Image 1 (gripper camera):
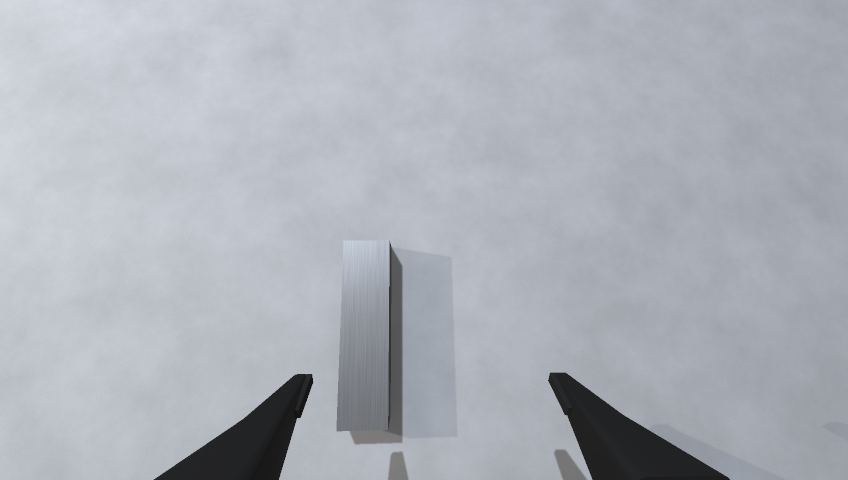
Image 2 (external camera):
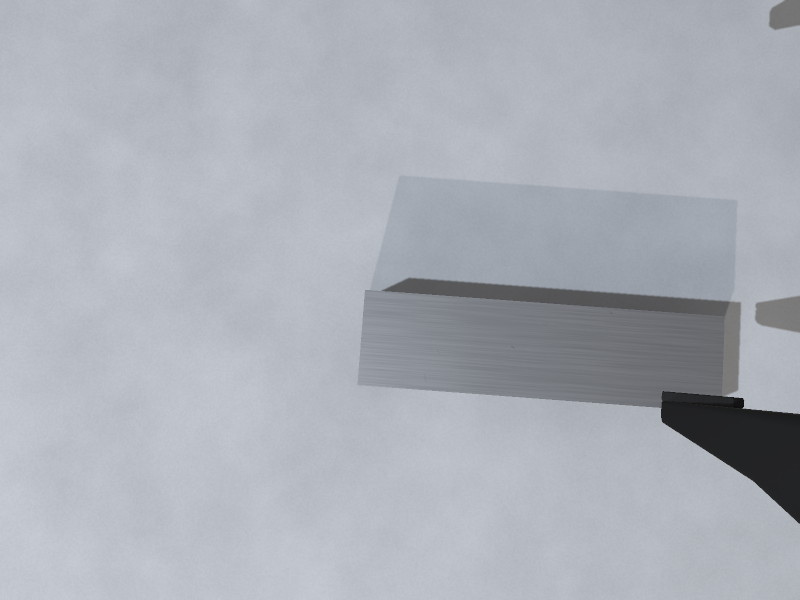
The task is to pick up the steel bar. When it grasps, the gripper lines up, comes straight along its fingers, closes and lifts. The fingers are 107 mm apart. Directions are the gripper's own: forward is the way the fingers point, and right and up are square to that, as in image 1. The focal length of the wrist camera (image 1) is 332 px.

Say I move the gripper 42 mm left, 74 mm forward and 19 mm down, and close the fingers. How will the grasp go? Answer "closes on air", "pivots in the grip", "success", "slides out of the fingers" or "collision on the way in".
closes on air

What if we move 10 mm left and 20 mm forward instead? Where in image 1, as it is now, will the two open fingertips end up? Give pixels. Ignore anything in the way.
(304, 347) and (515, 346)

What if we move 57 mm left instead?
(183, 378) and (425, 376)

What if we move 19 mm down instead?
(317, 408) and (542, 405)

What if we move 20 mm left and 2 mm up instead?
(268, 374) and (507, 373)

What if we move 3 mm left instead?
(306, 377) and (542, 376)

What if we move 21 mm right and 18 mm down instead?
(362, 405) and (585, 403)

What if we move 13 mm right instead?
(343, 377) and (576, 375)

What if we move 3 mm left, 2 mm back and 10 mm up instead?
(301, 364) and (546, 362)
